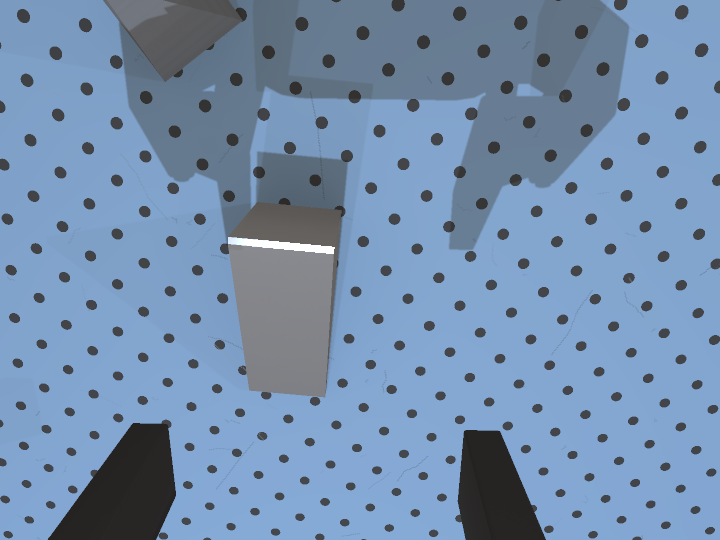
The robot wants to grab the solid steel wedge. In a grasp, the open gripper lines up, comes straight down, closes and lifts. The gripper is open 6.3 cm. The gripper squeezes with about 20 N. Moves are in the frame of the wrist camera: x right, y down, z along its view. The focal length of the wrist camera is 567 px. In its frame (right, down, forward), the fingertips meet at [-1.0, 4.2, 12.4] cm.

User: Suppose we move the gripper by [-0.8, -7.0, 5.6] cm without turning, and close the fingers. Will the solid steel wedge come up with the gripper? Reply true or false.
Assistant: false

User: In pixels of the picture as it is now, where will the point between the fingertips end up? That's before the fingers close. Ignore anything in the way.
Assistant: [304, 183]
